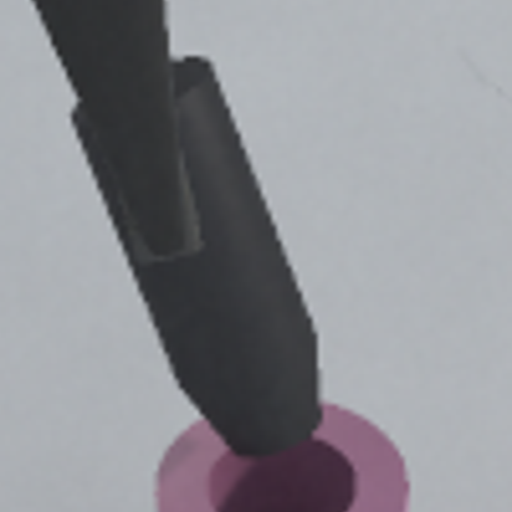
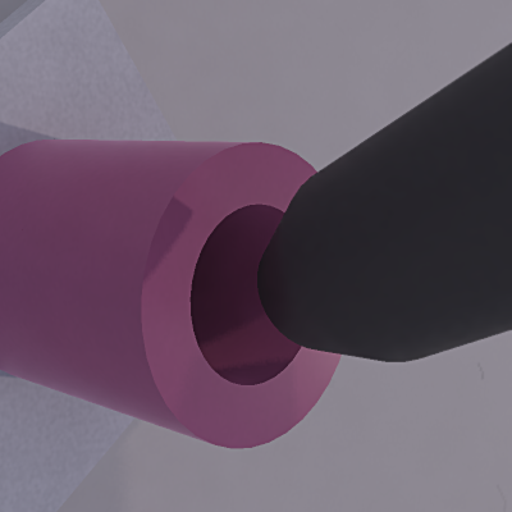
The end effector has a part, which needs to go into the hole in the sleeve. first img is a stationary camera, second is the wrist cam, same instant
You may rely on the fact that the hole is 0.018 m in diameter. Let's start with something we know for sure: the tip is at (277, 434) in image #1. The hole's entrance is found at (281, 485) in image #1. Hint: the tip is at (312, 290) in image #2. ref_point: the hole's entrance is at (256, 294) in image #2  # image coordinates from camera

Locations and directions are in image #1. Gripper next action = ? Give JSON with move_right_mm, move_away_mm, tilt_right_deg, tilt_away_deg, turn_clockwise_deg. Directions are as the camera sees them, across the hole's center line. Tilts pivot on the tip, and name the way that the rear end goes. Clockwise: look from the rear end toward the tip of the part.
{"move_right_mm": 0.4, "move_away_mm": -1.3, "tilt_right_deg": 19, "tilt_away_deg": -22, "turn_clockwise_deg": 0}
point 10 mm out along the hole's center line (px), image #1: (280, 425)
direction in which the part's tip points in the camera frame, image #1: [0.34, 0.88, 0.33]
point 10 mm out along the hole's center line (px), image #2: (339, 308)
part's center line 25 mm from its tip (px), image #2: (491, 203)
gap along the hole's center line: 7.1 mm
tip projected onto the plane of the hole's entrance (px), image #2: (254, 280)
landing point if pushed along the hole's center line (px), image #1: (278, 477)
